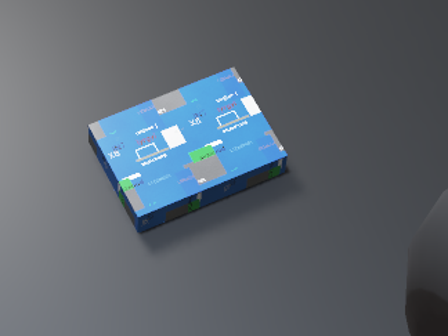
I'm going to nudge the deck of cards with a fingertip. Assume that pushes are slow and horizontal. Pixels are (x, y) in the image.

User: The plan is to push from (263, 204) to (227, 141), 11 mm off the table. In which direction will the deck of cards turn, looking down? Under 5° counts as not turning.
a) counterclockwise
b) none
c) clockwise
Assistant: a

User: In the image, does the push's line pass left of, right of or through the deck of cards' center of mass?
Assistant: Right of it

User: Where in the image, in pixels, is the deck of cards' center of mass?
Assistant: (186, 148)

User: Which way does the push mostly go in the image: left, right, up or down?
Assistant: up
